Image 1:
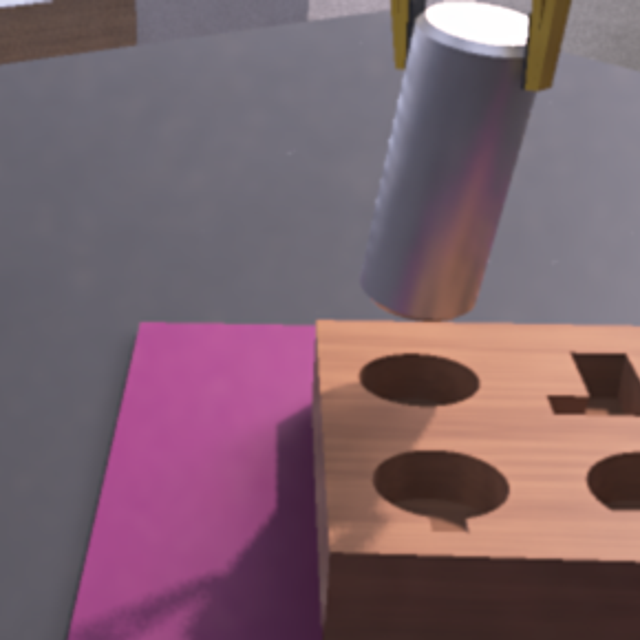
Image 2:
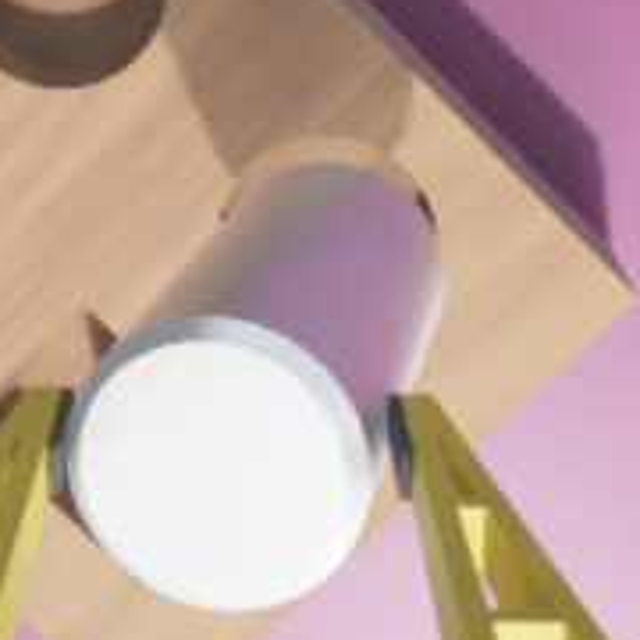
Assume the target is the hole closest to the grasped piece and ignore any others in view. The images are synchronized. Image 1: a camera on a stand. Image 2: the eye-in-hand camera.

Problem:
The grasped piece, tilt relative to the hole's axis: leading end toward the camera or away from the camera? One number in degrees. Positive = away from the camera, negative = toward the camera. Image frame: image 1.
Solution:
6
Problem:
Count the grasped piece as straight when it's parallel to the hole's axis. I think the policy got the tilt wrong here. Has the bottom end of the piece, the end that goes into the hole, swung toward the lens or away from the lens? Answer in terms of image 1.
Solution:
away
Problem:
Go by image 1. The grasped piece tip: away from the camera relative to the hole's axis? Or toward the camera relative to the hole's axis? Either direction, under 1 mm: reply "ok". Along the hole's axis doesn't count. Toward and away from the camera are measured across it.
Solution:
Toward
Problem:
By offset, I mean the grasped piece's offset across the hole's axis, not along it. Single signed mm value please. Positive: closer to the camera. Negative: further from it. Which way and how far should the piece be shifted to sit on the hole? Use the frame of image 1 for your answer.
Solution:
-2
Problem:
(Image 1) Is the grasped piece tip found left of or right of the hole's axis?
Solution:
Left
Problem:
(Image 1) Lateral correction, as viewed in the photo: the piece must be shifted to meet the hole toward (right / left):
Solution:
Right
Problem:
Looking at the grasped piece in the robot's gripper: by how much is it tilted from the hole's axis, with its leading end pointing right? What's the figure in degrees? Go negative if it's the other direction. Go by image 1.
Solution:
-8
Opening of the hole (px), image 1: (419, 379)
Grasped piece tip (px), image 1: (416, 295)
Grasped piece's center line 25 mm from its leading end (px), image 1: (438, 207)
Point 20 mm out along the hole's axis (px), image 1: (426, 311)
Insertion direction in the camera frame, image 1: [0.01, 0.84, 0.55]
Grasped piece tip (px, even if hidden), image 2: (332, 269)
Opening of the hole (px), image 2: (326, 243)
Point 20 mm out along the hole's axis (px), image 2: (325, 283)
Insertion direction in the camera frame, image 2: [0.07, -0.22, 0.97]
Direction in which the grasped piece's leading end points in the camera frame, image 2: [0.23, -0.22, 0.95]
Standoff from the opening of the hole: 25 mm
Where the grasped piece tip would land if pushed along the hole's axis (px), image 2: (332, 220)
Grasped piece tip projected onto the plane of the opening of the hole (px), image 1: (407, 382)
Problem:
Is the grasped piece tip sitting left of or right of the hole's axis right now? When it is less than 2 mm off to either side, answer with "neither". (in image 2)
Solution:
neither
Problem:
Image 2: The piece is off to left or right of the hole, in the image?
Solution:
Right
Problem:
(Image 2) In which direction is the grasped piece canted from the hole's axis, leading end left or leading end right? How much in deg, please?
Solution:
10° right
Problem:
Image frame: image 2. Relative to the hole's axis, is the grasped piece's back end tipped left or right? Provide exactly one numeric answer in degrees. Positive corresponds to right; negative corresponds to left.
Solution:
-10
